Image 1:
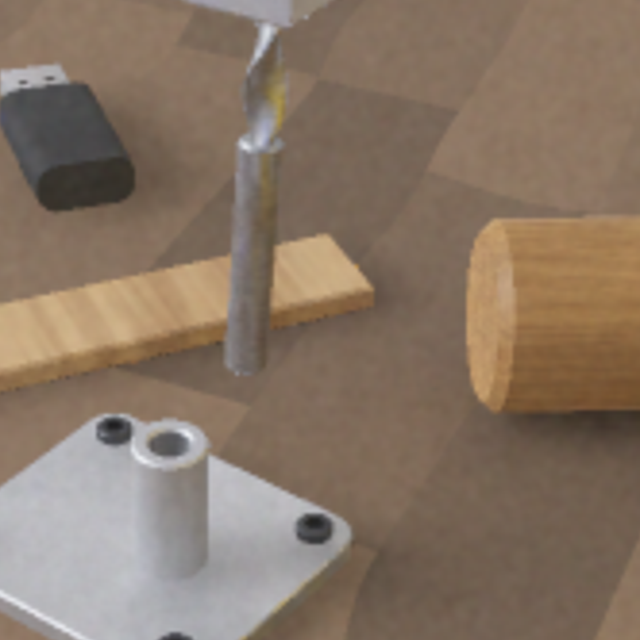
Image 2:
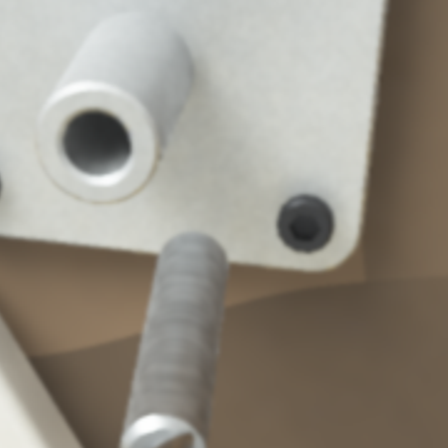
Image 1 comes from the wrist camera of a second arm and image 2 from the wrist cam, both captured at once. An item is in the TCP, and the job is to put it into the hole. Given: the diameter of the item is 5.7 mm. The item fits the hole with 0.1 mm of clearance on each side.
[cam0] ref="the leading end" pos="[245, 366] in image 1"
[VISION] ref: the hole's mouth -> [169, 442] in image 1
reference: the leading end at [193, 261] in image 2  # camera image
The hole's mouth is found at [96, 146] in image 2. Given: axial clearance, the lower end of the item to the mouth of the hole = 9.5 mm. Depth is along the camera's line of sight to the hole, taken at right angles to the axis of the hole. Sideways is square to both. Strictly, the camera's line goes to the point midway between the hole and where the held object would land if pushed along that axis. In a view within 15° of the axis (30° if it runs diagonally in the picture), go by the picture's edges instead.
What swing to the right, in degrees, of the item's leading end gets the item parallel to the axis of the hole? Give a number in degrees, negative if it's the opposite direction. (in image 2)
4

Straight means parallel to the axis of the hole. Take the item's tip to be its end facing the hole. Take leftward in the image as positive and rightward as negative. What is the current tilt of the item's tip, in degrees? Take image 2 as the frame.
4°

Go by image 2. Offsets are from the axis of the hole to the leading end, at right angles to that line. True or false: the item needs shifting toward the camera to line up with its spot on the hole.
True

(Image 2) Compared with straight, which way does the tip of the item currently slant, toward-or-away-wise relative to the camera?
Away from the camera

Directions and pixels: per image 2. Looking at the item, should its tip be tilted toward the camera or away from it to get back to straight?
toward

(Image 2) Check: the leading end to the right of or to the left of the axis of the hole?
right

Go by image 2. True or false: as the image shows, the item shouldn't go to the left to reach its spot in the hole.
False
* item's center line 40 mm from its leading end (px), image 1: [264, 84]
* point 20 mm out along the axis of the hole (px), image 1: [169, 319]
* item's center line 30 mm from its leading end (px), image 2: [165, 438]
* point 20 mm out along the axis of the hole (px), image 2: [46, 239]
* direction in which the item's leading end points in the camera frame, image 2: [0.01, -0.51, 0.86]
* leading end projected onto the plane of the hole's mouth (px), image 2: [209, 217]
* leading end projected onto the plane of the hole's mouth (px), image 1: [244, 421]
